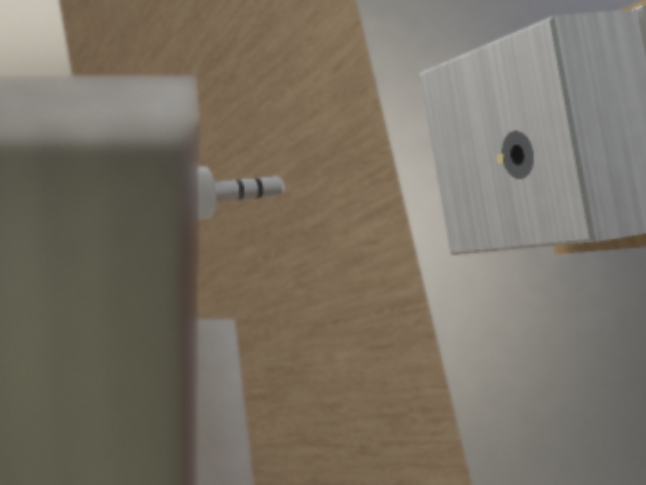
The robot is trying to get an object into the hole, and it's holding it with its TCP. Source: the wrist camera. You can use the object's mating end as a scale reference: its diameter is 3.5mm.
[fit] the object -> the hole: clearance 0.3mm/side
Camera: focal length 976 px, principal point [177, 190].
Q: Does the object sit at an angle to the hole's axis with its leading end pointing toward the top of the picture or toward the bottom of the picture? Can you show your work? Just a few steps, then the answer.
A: Leading end at [280, 186]
10 mm back along its center line: [228, 191]
If it were straight, that would be at [228, 193]
The difference has a component of 2.0 px toward the top of the picture
At about 5.82 px/mm, that's 2.0 / 5.82 = 0.3 mm
Its rear end leans asin(0.3 / 10) = 2° that way, so its leading end points toward the bottom of the picture
Answer: Down
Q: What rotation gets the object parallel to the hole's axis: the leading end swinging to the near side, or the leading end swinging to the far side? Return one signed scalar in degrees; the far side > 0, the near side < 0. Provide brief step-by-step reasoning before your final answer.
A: If it were straight, the object would be seen about 65° from end-on
It's seen about 64° from end-on
Its rear end leans 65 - 64 = 1° to the near side, so its leading end points to the far side
Answer: -1
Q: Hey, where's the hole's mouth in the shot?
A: [517, 155]
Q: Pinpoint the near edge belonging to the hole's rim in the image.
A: [524, 154]
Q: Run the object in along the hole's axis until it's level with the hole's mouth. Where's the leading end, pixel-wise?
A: [517, 155]
